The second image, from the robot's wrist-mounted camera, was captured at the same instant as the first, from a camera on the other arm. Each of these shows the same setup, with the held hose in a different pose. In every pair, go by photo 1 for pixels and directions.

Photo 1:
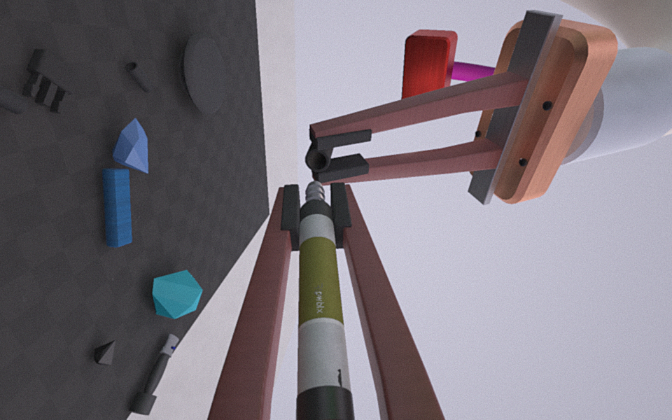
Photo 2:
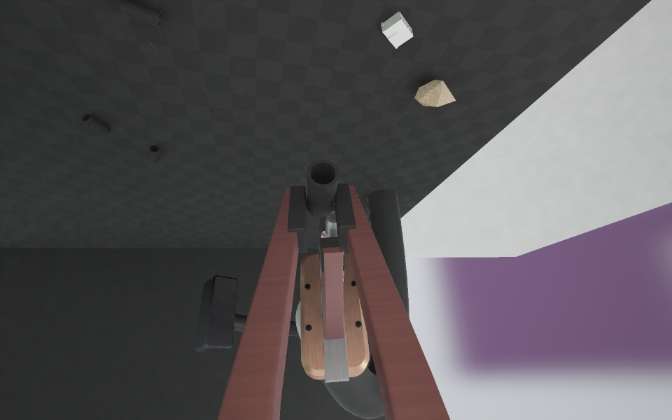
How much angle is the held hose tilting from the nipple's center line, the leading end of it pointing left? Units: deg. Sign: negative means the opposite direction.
11.0
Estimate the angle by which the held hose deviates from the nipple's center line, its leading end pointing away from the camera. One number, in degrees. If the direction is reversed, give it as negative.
-4.0
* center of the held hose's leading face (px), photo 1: [317, 161]
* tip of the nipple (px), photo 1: [314, 187]

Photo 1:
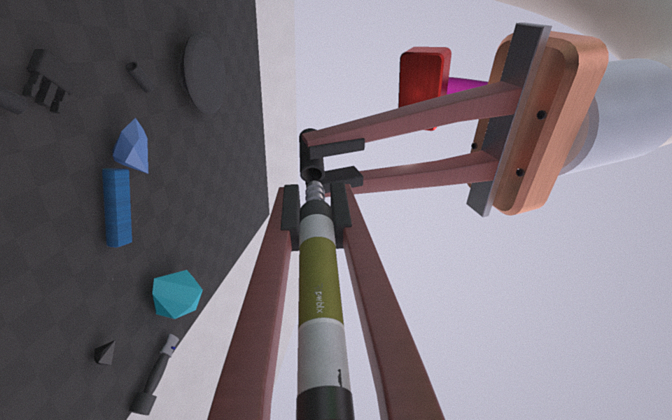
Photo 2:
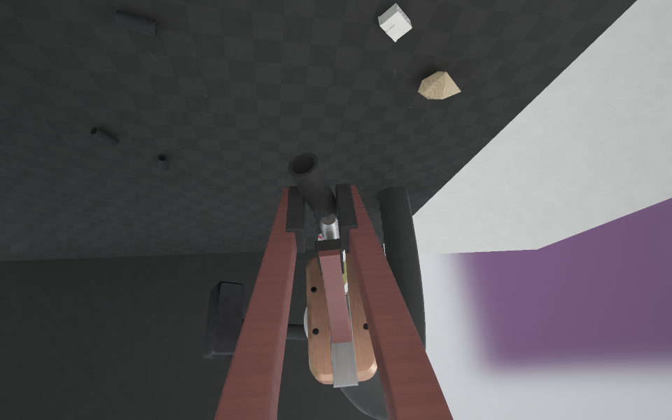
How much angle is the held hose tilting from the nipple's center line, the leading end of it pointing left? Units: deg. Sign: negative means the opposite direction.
-0.7
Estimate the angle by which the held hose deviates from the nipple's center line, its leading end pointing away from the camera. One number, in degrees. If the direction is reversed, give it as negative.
11.6
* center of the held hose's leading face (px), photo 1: [312, 174]
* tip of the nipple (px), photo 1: [314, 187]

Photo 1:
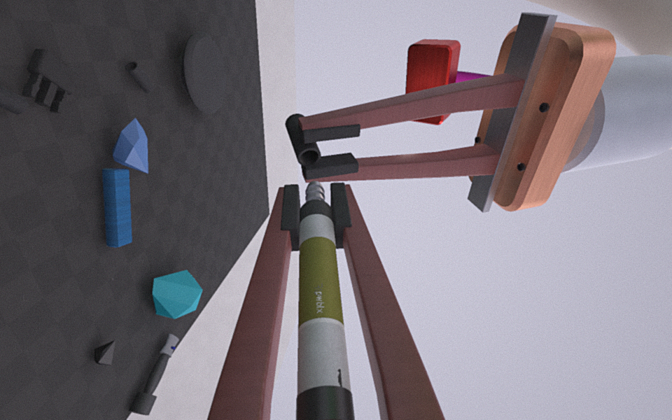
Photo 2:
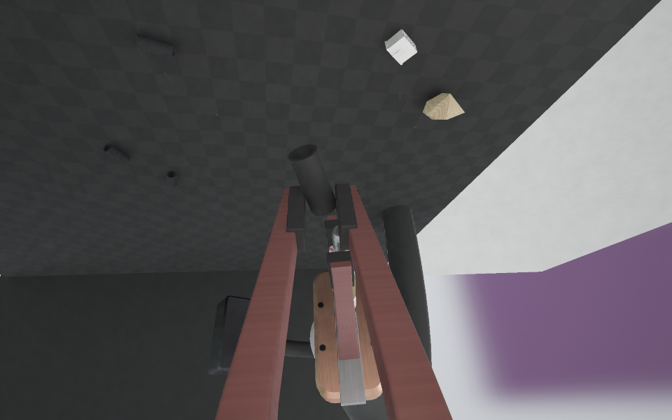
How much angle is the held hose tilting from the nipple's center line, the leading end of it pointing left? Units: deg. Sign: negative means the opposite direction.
-13.5
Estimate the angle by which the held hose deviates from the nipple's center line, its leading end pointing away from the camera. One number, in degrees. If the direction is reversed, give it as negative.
12.1
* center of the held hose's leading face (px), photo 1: [309, 157]
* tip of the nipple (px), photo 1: [314, 187]

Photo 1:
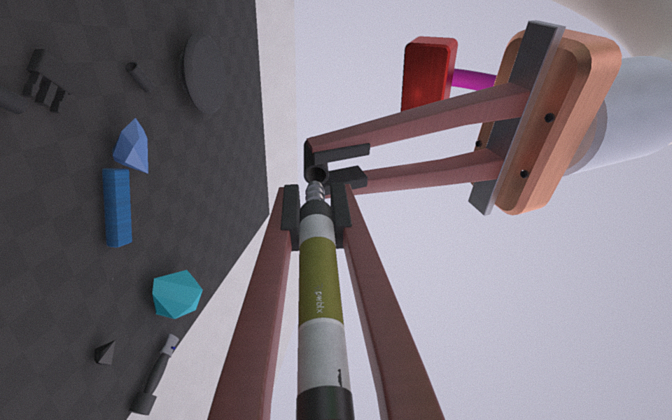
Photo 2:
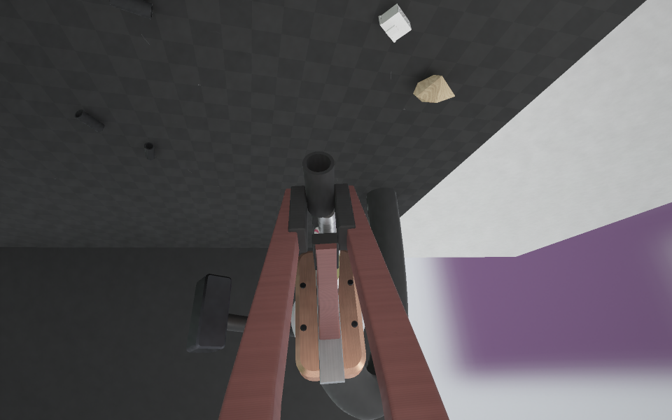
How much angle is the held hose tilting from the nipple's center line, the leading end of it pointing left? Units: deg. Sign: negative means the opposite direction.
0.0
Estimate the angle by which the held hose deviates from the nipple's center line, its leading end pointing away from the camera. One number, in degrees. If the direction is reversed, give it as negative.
0.0
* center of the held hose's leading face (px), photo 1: [316, 175]
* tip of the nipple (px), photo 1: [314, 187]

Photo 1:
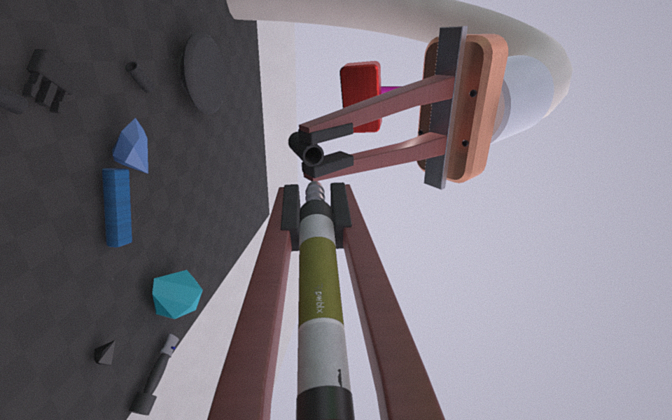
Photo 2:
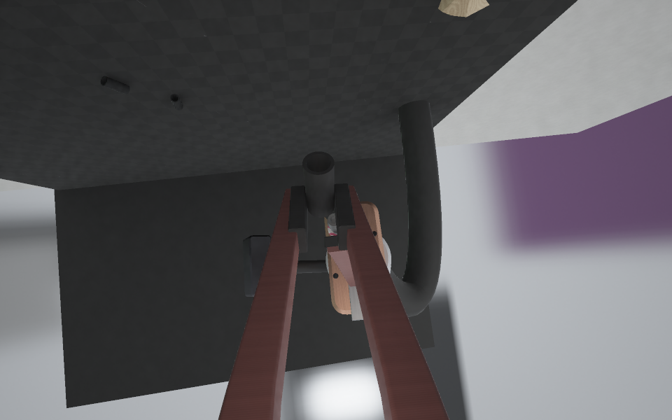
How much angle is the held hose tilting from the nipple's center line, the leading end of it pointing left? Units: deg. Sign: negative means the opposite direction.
-18.1
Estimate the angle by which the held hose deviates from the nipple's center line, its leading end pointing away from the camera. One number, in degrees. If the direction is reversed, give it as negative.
-11.0
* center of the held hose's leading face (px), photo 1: [313, 155]
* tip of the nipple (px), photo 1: [314, 187]

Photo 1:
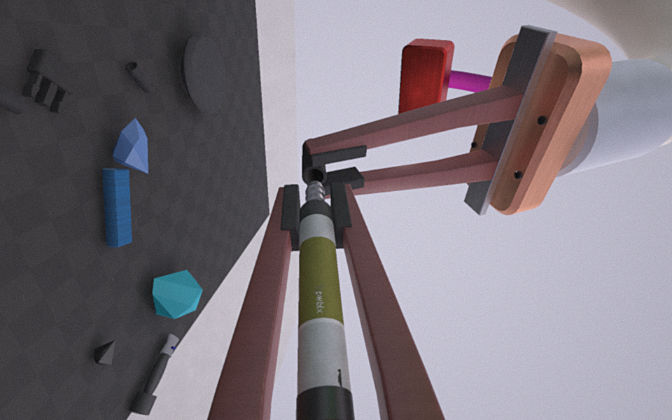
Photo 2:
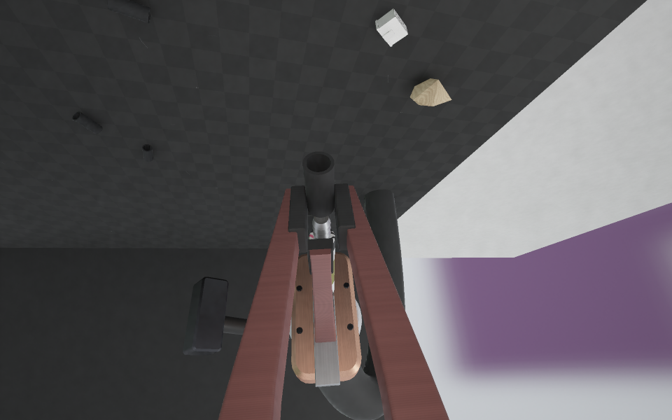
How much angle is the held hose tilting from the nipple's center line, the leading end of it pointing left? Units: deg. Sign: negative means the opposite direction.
0.0
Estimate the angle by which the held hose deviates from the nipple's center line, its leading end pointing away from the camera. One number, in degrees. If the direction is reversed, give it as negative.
0.2
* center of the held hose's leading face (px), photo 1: [314, 176]
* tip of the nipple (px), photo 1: [314, 187]
